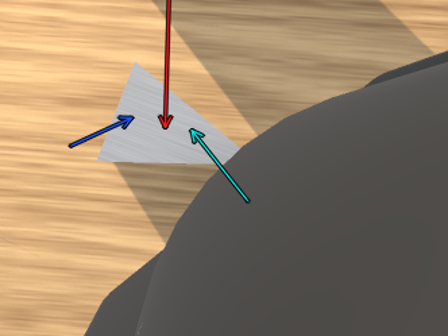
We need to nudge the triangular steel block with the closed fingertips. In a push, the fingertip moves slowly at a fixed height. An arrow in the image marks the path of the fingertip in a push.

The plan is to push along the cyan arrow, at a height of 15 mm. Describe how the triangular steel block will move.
It slides, and turns counterclockwise by about 40° (seen from above).
